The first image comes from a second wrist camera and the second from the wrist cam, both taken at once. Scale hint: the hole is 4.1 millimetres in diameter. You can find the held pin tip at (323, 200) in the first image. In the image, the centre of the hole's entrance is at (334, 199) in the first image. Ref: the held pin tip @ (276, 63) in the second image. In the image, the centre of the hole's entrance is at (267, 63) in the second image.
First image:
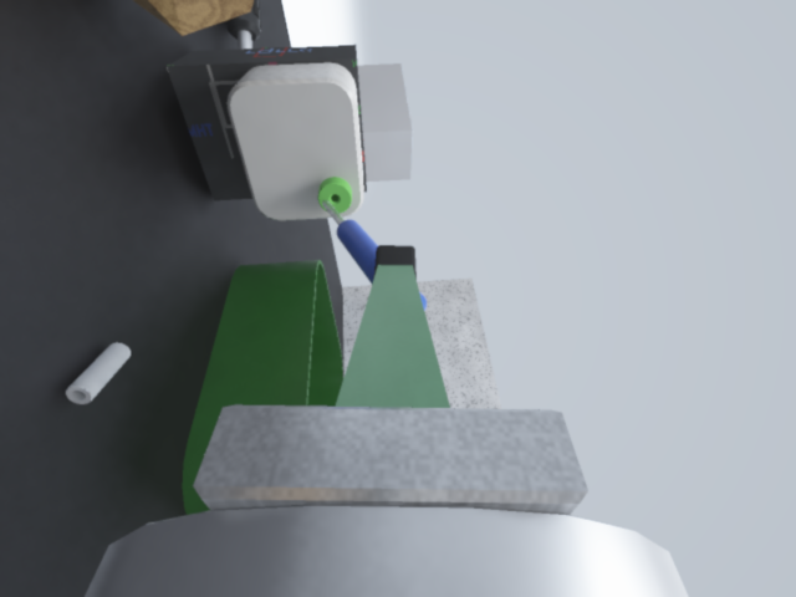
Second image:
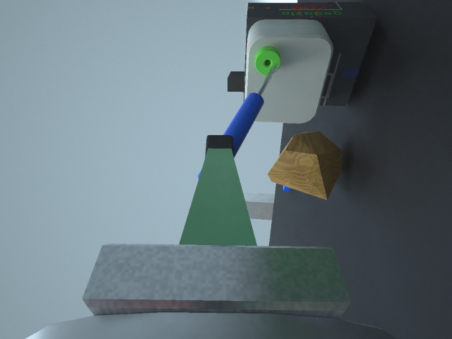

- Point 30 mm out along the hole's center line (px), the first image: (332, 230)
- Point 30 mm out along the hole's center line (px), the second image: (269, 85)
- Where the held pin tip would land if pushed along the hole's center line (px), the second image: (276, 63)
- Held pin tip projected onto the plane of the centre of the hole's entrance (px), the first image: (323, 200)
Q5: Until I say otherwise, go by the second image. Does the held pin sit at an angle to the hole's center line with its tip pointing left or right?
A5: Right
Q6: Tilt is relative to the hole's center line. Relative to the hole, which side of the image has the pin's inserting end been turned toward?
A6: Right
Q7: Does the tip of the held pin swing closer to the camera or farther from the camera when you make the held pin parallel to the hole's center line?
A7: Farther
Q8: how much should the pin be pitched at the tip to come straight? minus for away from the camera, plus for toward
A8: -3°
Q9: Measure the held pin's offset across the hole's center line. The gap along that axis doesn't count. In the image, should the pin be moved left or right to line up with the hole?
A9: Left
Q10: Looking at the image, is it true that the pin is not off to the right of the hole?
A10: No
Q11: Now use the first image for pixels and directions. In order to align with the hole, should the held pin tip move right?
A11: Yes
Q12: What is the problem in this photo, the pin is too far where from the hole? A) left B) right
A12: A
